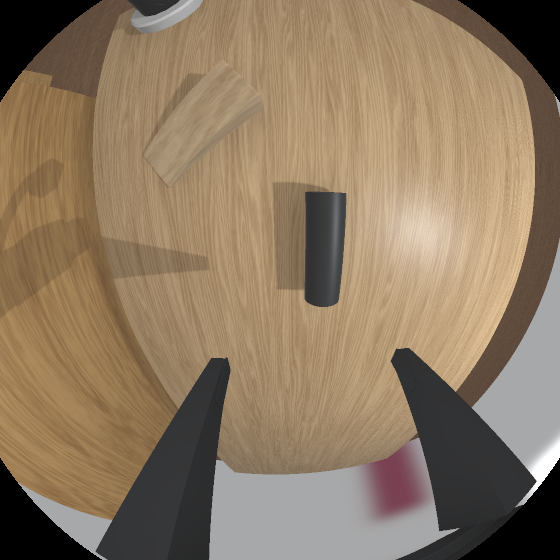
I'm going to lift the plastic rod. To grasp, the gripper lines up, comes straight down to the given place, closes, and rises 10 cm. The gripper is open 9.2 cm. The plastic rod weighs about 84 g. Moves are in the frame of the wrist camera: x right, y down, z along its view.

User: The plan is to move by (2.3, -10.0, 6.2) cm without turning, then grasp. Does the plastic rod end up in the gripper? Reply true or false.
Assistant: true

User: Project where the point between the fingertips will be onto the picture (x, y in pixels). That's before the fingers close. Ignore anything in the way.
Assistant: (330, 213)

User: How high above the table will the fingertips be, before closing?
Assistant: 2.0 cm

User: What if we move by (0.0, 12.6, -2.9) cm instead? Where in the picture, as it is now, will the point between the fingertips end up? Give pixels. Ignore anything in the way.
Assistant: (307, 520)

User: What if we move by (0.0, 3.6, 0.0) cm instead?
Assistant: (312, 416)
